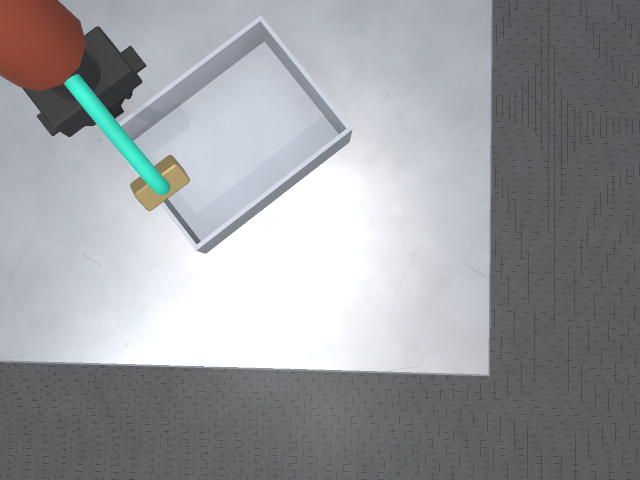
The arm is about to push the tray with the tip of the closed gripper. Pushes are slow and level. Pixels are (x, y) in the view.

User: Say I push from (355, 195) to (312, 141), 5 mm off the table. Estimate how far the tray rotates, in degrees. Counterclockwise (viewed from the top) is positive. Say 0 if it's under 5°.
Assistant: 10
